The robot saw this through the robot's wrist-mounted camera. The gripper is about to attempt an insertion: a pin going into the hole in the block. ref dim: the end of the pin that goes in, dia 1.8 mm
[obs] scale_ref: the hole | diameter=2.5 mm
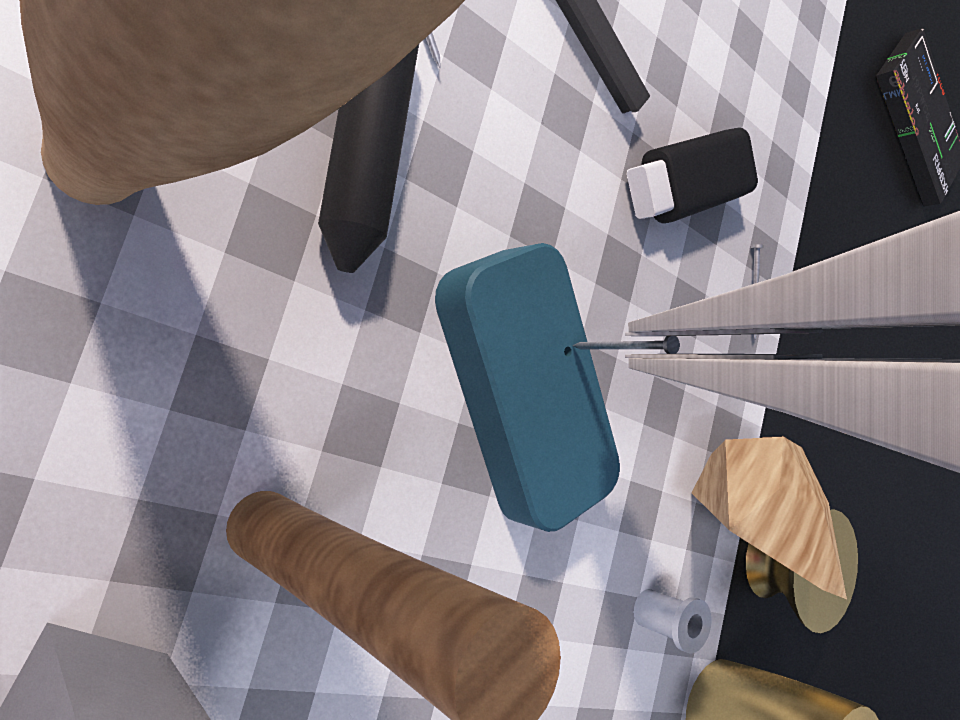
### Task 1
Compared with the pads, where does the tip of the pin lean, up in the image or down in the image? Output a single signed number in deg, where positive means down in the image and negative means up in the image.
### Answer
0

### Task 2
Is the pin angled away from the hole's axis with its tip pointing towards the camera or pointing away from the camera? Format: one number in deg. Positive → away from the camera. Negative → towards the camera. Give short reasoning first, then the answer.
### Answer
If it were straight, the pin would be seen about 43° from end-on
It's seen about 41° from end-on
Its back end leans 43 - 41 = 2° towards the camera, so its tip points away from the camera
Answer: 2

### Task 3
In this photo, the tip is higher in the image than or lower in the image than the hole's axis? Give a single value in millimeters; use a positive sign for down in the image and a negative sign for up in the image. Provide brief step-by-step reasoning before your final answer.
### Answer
Tip at (573, 345), hole at (567, 351)
Gap along the axis ≈ 0.2 mm
Pushed straight in, it lands at (572, 345)
Its miss has a component of 5.9 px up in the image
Scale that way ≈ 4.07 px/mm
Offset = 5.9 / 4.07 = 1.4 mm
Answer: -1.4

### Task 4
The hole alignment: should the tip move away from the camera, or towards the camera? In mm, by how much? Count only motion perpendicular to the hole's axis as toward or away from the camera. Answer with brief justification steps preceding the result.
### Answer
Tip at (573, 345), hole at (567, 351)
Gap along the axis ≈ 0.2 mm
Pushed straight in, it lands at (572, 345)
Its miss has a component of 4.7 px away from the camera
Scale that way ≈ 3.0 px/mm
Offset = 4.7 / 3.0 = 1.6 mm
Answer: towards, 1.6 mm
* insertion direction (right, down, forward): [-0.59, -0.01, 0.81]
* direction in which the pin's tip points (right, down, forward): [-0.55, -0.01, 0.83]
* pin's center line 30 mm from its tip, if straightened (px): (670, 345)
